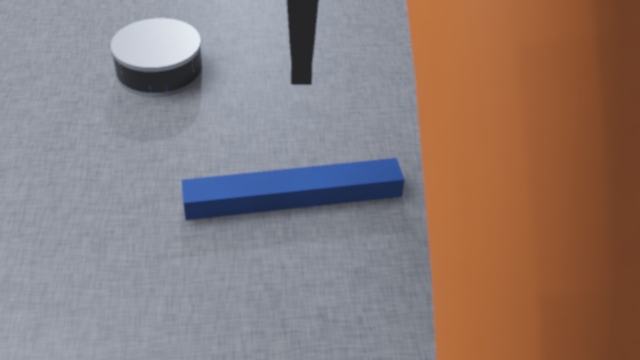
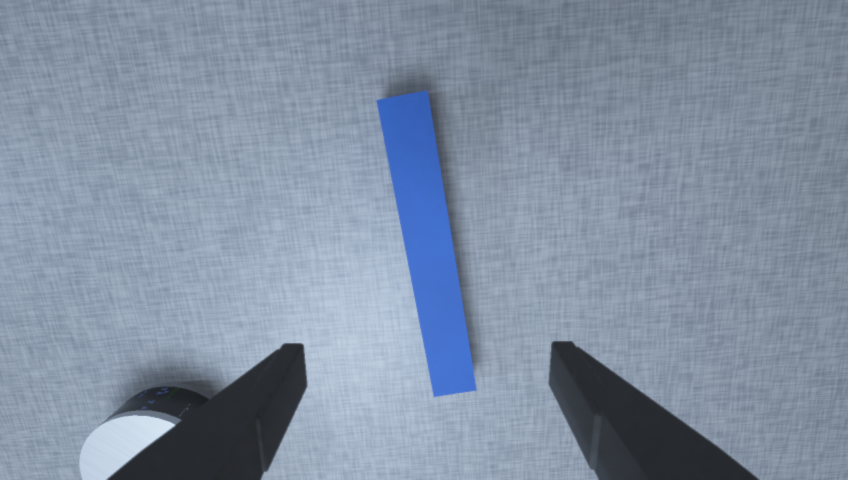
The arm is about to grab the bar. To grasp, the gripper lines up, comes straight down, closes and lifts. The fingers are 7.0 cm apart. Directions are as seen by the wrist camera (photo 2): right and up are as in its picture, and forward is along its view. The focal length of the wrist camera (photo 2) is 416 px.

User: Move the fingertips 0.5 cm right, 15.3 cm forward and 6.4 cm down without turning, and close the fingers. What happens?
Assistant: It slips out as the fingers close.

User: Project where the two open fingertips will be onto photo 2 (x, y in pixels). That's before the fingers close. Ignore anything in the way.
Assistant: (379, 392) and (485, 391)

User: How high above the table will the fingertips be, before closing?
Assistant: 1.1 cm
